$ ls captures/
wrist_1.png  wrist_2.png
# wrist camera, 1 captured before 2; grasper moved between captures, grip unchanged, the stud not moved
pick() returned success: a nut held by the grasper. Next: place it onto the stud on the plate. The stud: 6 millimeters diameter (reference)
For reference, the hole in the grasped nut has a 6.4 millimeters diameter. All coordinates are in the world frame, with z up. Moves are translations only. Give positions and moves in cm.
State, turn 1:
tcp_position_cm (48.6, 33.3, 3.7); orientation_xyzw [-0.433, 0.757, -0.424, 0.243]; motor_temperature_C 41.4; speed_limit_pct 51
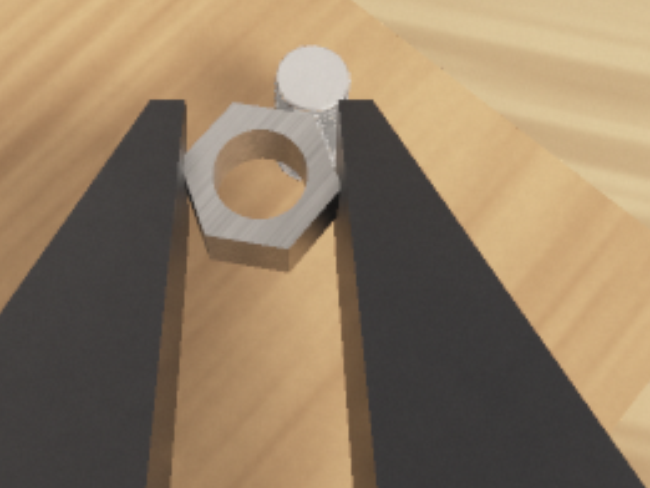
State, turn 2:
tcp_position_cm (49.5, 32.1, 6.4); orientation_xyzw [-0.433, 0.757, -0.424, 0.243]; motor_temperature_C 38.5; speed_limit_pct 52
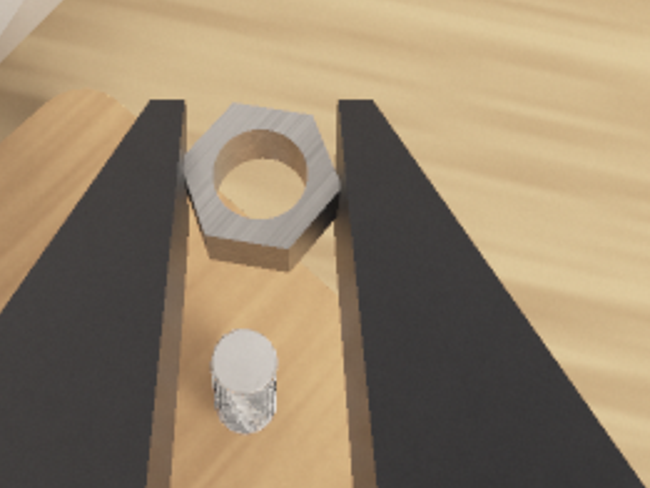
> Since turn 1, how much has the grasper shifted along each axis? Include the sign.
(0.9, -1.2, 2.7)
